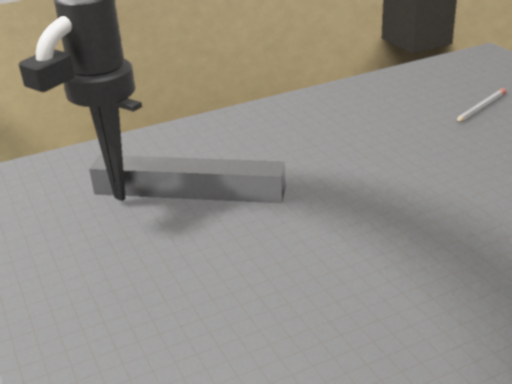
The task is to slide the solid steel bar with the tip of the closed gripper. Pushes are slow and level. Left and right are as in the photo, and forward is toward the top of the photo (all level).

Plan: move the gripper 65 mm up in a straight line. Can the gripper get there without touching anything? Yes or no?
Yes
